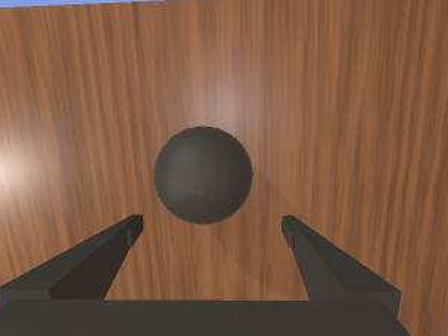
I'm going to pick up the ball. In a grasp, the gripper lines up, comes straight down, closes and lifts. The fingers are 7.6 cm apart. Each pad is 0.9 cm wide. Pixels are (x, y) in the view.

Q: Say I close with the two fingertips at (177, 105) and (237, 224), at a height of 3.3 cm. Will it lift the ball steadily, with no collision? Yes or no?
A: Yes
